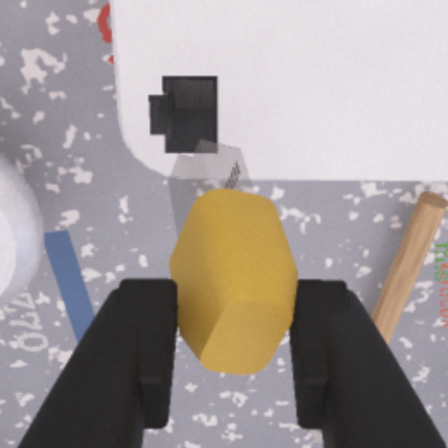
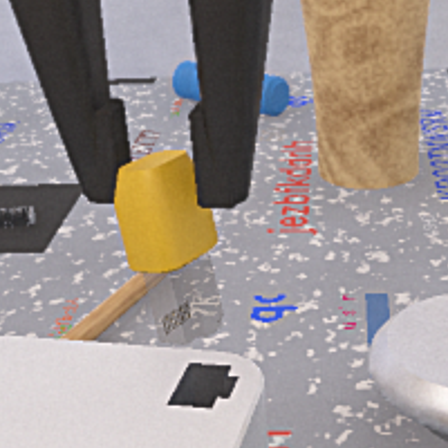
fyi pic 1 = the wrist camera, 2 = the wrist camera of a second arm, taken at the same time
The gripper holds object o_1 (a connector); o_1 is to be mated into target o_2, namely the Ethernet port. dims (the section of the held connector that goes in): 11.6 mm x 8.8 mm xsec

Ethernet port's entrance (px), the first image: [190, 115]
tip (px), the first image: [207, 173]
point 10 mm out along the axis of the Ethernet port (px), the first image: [187, 146]
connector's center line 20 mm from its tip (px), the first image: [227, 261]
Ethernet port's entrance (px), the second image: [200, 384]
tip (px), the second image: [192, 330]
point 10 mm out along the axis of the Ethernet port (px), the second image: [196, 337]
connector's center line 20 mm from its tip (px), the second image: [169, 230]
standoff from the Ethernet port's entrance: 8 mm
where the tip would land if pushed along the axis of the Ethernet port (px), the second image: [195, 365]
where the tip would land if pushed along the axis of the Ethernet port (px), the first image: [208, 148]
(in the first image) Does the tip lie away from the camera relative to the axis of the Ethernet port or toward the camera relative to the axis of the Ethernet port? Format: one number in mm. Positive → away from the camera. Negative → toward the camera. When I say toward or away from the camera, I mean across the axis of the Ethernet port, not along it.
6
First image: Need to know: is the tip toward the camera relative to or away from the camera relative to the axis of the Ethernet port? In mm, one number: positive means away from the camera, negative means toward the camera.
6
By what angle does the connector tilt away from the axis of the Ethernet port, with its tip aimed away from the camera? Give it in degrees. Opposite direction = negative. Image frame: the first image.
-4.0
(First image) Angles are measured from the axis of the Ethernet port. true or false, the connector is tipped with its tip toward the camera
true
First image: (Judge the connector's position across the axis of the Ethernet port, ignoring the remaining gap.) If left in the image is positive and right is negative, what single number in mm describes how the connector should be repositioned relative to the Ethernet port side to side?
+3 mm
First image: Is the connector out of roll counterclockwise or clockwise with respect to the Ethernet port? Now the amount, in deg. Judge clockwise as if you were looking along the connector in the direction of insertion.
20.1 degrees clockwise
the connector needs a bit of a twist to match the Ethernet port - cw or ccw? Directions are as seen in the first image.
ccw
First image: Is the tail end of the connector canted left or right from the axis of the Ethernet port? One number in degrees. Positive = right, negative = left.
9.8
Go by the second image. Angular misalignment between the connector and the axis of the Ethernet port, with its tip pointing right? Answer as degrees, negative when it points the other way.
7.2
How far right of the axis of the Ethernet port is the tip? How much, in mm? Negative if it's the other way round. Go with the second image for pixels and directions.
-1
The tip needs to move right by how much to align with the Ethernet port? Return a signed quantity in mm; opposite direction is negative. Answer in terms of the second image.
1
